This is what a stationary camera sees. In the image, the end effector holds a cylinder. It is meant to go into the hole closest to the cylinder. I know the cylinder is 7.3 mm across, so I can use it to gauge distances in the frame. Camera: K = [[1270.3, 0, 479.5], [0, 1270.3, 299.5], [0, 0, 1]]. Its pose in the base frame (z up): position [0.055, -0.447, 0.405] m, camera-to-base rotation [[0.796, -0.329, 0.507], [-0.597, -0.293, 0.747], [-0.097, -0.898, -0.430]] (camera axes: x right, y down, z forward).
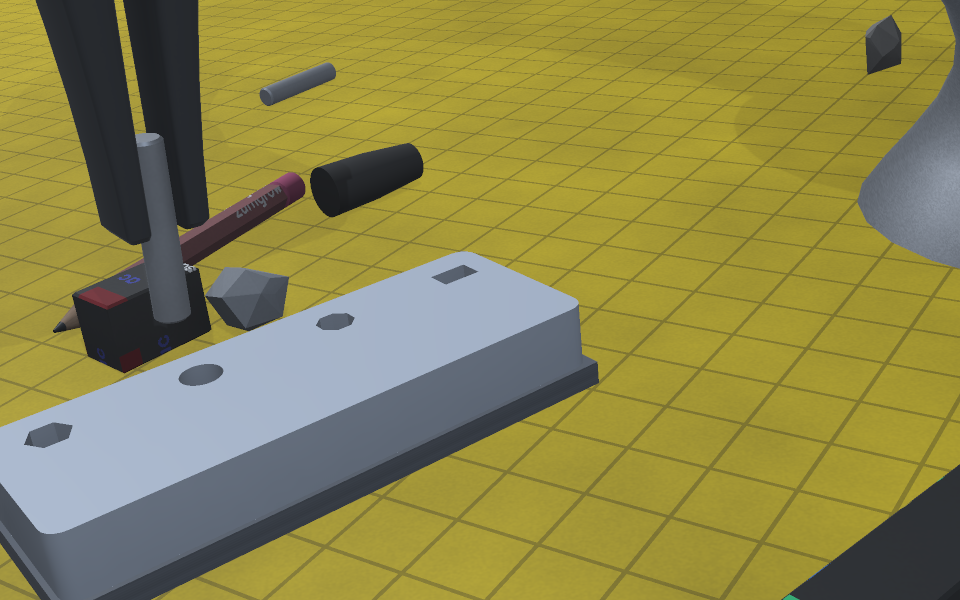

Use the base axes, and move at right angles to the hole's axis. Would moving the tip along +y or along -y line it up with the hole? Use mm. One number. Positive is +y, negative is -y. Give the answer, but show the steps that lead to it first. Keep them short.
Move right ≈ 2.9 mm, along [0.94, -0.34, 0.00]
Move farther from the camera ≈ -7.4 mm, along [0.34, 0.94, 0.00]
y: 2.9 × -0.34 + -7.4 × 0.94 = -7.9 mm
Final answer: -7.9
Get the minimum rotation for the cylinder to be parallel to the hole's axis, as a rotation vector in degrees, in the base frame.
[-1, -3, 0]
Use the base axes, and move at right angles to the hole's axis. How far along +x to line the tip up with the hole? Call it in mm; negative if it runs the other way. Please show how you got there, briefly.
Move right ≈ 2.9 mm, along [0.94, -0.34, 0.00]
Move farther from the camera ≈ -7.4 mm, along [0.34, 0.94, 0.00]
x: 2.9 × 0.94 + -7.4 × 0.34 = 0.2 mm
Final answer: 0.2
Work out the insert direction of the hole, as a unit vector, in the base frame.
[0.00, 0.00, -1.00]
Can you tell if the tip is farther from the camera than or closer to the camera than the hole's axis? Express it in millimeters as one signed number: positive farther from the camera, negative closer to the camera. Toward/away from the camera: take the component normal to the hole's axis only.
7.4
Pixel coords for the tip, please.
[172, 317]
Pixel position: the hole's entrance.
[201, 374]
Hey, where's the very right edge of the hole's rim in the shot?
[223, 369]
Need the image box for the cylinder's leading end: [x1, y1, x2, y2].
[157, 310, 188, 323]
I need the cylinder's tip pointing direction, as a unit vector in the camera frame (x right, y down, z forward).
[0.05, 0.91, 0.42]
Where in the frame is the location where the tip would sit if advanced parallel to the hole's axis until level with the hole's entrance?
[183, 361]
